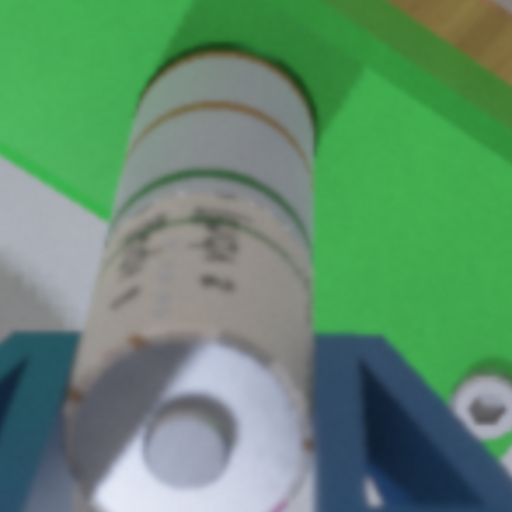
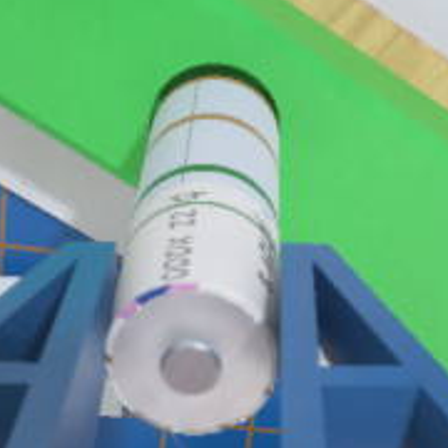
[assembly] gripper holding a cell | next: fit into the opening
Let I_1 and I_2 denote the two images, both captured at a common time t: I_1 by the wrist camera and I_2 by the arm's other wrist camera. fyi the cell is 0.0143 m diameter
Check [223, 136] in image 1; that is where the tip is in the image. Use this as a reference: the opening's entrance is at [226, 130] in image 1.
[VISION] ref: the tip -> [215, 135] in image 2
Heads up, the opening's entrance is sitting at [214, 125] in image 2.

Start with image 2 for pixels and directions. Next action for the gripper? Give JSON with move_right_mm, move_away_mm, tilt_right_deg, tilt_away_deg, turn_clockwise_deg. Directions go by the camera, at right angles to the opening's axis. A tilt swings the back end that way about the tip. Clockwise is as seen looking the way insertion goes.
{"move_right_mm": -0.2, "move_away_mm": -0.3, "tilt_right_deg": 0, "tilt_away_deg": 0, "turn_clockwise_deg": 0}
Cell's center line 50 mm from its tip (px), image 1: [187, 442]
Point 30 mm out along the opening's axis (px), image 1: [209, 284]
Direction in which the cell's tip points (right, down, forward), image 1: [0.01, -0.43, 0.90]
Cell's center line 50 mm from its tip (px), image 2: [191, 362]
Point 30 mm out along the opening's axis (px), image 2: [202, 240]
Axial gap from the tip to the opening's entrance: 2.1 mm
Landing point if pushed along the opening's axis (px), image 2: [216, 128]
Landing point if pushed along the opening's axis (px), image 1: [224, 127]
